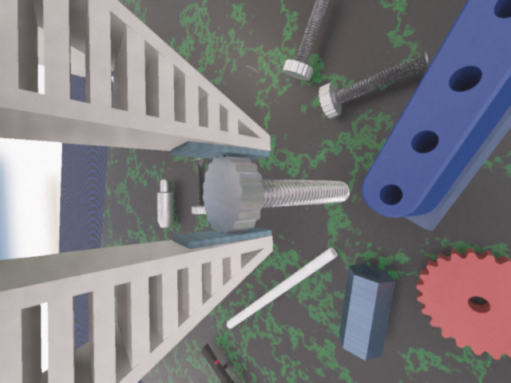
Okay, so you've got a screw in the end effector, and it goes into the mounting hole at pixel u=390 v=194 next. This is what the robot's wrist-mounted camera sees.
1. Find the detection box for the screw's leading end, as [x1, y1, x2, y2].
[331, 181, 349, 202]
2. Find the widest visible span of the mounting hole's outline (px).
23
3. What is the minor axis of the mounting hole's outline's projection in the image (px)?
21
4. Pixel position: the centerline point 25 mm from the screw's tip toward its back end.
[293, 192]
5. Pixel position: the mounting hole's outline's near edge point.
[402, 195]
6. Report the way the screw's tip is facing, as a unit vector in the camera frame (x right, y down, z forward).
[0.79, -0.01, 0.61]
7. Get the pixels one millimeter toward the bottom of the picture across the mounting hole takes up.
2.4
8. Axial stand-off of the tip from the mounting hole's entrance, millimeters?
26.1 mm
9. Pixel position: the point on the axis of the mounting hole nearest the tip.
[364, 192]
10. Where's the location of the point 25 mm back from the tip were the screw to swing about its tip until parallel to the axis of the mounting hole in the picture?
[299, 188]
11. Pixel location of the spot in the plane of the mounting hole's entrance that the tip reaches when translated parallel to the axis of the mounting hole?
[369, 194]
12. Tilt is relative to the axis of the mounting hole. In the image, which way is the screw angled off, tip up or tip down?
Tip up
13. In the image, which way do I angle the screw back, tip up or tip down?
Tip down
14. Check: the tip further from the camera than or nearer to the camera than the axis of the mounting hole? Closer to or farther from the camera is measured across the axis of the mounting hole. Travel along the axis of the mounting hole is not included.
further
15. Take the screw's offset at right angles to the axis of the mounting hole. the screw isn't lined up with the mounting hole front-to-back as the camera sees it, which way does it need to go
forward, toward the camera
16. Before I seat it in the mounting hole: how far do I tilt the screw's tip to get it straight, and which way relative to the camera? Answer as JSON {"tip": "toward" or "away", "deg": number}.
{"tip": "away", "deg": 5}
